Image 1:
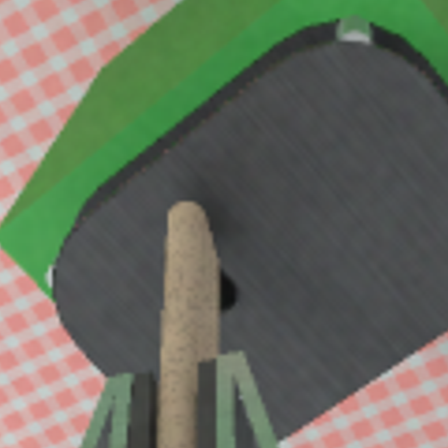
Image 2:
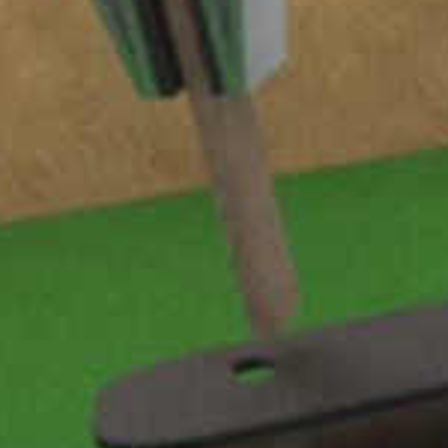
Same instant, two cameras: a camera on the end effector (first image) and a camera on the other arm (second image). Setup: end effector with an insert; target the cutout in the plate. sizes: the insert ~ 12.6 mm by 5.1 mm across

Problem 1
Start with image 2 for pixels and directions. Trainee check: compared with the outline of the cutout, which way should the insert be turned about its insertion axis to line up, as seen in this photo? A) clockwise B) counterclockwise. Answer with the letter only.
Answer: B
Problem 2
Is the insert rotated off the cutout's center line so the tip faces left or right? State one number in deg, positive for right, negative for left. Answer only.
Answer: 1.8
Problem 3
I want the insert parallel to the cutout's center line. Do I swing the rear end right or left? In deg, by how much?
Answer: 1.8° right
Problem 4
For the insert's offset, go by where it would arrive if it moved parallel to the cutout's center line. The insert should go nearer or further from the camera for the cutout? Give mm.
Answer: Nearer, 7.0 mm.
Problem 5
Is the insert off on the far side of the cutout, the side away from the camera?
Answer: Yes
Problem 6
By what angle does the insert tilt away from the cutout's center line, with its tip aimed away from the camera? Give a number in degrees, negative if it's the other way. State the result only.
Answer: 10.5
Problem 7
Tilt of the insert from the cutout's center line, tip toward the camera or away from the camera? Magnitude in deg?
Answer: 10.5° away
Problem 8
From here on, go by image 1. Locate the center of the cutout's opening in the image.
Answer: (202, 278)
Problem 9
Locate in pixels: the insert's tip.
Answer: (193, 239)
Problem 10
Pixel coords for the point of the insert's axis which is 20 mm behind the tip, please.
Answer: (191, 322)
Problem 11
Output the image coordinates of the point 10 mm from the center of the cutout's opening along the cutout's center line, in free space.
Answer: (195, 308)
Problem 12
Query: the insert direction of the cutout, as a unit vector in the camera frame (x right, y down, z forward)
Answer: [0.11, -0.40, 0.91]
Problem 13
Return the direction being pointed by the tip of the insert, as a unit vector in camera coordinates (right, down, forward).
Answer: [0.01, -0.55, 0.84]
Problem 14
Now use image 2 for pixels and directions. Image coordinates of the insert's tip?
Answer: (275, 316)
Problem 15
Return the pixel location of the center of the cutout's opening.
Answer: (252, 367)
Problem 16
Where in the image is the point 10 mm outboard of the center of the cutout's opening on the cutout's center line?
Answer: (238, 302)
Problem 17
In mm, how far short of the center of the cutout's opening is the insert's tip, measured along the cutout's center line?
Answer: 5.2 mm
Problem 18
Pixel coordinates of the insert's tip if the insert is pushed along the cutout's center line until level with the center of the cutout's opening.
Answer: (283, 349)
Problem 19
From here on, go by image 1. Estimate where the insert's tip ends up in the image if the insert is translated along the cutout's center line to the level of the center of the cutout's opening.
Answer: (197, 225)
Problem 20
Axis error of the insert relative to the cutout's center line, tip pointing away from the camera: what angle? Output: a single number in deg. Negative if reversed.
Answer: -7.8
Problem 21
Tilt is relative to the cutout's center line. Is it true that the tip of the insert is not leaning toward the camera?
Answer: No
